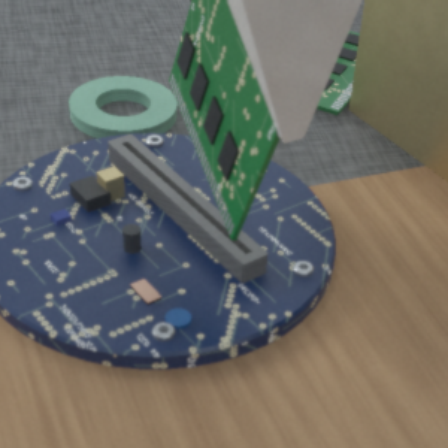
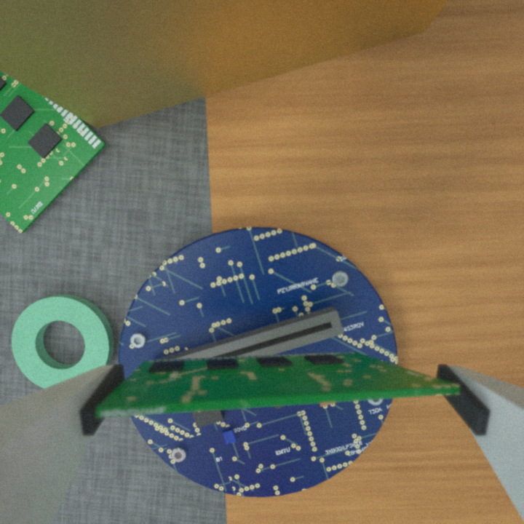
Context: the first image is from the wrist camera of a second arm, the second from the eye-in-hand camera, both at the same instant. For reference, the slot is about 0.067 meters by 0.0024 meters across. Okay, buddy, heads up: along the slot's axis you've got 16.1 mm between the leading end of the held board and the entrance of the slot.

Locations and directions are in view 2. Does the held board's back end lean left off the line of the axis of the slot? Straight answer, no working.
No
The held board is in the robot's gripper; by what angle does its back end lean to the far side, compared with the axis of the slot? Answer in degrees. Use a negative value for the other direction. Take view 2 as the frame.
-13.5
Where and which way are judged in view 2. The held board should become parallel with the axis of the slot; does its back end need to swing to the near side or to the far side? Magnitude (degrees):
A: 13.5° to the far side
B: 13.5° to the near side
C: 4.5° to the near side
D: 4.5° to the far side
A
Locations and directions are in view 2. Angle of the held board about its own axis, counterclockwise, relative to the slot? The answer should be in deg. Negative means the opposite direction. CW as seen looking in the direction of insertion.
-17.4
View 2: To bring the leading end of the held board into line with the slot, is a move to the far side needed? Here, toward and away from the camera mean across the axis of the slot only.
Yes
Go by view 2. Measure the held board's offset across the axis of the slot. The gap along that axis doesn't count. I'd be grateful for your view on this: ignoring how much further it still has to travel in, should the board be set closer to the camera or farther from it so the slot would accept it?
farther
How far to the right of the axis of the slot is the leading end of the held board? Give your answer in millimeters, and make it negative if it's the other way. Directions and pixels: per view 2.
4.7
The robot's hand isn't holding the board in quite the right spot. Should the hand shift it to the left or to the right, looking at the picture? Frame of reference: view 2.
It should shift it to the left.
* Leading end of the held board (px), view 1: (200, 156)
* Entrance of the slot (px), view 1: (183, 194)
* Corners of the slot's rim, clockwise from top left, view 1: (122, 144), (128, 142), (251, 250), (244, 253)
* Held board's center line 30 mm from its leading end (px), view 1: (230, 68)
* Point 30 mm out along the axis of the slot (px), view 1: (182, 104)
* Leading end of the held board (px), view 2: (255, 358)
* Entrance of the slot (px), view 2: (242, 351)
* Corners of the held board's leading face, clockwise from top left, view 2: (149, 360), (351, 351), (351, 356), (149, 365)
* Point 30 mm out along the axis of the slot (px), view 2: (234, 389)
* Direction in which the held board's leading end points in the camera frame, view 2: [-0.16, 0.12, 0.98]
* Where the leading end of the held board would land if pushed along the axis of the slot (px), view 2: (256, 341)
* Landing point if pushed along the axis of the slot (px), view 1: (199, 202)
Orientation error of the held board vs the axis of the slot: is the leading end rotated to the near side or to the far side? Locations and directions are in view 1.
Far side
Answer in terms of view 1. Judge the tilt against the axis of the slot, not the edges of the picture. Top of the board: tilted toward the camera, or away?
Toward
